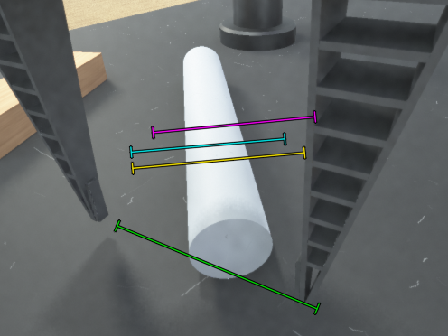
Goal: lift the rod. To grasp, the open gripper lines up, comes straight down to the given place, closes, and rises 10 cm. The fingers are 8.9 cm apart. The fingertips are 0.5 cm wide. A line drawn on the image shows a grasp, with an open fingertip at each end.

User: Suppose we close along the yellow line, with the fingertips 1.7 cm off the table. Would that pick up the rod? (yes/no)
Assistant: yes
